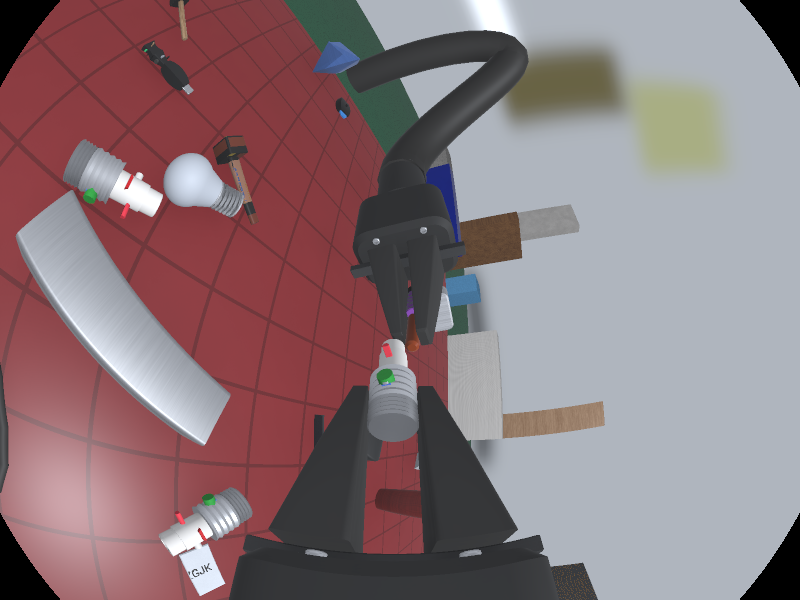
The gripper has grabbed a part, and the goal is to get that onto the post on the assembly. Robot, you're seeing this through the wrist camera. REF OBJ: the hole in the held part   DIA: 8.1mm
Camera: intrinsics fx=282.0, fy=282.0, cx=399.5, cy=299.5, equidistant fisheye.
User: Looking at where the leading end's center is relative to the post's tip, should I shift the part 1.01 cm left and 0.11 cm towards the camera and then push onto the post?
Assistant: No. That move goes the wrong way. Tilt the part's rear end 5° left, pivoting on its leading end. Shift the part 1.01 cm right and 0.11 cm towards the camera. Then push it straight on.
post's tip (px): (412, 347)
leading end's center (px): (393, 348)
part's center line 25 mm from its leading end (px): (393, 378)
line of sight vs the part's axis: 36°
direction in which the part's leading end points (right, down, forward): [-0.02, -0.44, 0.90]
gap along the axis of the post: 0.07 cm
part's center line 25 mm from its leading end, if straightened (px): (388, 378)
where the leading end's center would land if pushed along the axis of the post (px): (393, 347)
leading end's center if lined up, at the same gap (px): (411, 348)
